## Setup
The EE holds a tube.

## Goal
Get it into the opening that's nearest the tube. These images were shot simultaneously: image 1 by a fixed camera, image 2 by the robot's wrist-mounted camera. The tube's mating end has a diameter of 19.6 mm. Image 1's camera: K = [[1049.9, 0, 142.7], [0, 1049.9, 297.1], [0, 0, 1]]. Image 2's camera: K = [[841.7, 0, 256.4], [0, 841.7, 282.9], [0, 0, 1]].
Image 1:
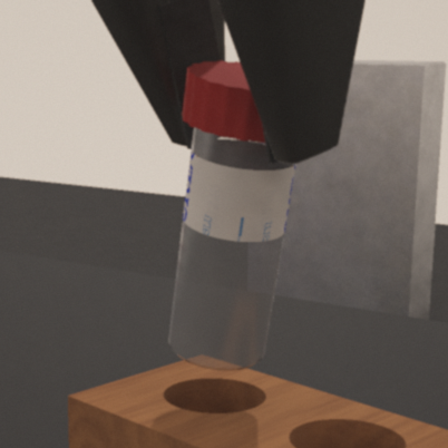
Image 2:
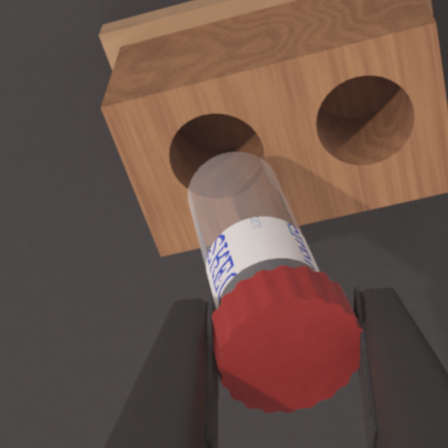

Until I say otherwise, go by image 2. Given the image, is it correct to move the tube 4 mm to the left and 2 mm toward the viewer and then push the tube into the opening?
No. Swing the tube's tail end 11° to the left, pivoting on its tip. Then make that move, and guide it straight in.
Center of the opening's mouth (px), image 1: [214, 395]
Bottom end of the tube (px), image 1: [215, 350]
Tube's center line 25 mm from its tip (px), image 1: [232, 234]
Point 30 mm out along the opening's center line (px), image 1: [216, 254]
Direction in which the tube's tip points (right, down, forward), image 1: [-0.10, 0.91, 0.40]
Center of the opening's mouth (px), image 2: [216, 157]
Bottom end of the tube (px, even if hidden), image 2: [232, 190]
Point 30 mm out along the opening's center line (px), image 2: [212, 230]
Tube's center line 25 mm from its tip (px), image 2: [255, 254]
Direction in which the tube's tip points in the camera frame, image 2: [-0.20, -0.58, 0.79]
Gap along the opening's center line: 11 mm
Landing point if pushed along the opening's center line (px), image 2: [233, 165]
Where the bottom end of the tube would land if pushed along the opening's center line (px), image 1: [215, 401]
